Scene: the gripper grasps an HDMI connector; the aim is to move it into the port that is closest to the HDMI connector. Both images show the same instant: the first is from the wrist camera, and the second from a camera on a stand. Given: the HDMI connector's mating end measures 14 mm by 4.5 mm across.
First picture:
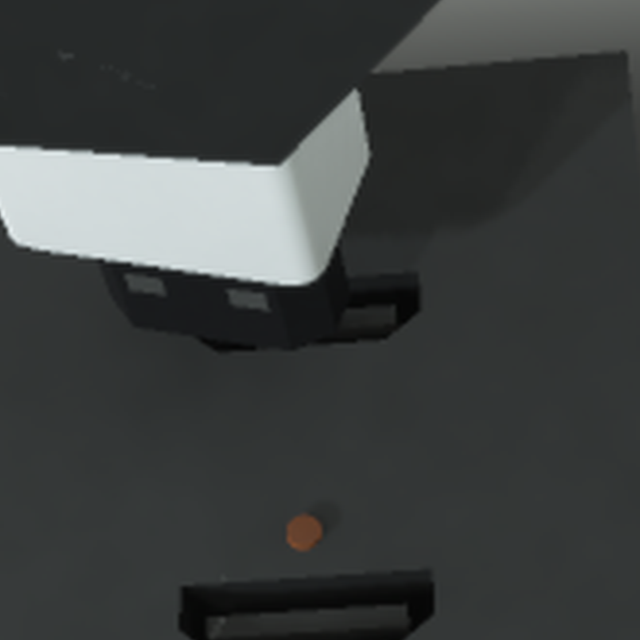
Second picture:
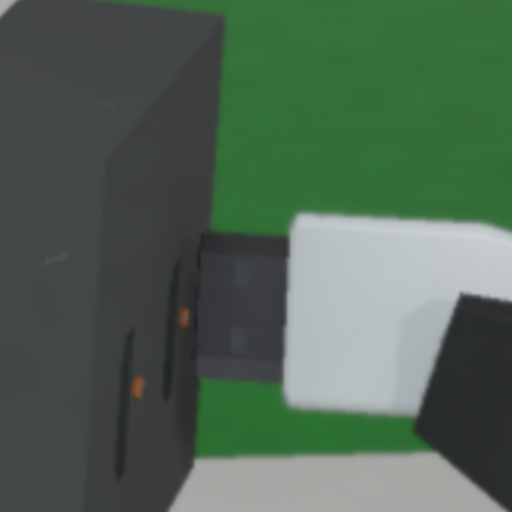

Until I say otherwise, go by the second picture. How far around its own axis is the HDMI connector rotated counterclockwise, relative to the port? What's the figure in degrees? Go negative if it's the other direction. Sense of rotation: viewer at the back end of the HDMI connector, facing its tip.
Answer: -19
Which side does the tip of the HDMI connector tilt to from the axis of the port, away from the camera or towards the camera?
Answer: towards
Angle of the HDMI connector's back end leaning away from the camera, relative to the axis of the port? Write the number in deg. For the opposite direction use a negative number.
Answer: 2
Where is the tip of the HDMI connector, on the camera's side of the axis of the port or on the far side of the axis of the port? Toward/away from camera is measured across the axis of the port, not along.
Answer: camera's side
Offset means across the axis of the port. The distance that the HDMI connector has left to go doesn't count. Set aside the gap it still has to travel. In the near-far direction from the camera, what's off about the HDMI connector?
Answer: It's too near the camera.
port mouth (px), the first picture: (300, 313)
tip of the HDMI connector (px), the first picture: (225, 311)
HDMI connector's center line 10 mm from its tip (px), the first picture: (186, 186)
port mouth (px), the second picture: (170, 334)
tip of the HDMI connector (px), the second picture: (198, 304)
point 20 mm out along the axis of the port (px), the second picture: (375, 364)
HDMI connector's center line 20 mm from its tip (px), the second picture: (408, 317)
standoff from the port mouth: 2.8 mm
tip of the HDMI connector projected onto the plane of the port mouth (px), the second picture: (169, 300)
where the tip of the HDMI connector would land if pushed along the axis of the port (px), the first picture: (233, 341)
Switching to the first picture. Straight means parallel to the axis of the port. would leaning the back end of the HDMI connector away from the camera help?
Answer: no
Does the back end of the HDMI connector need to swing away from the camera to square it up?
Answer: No
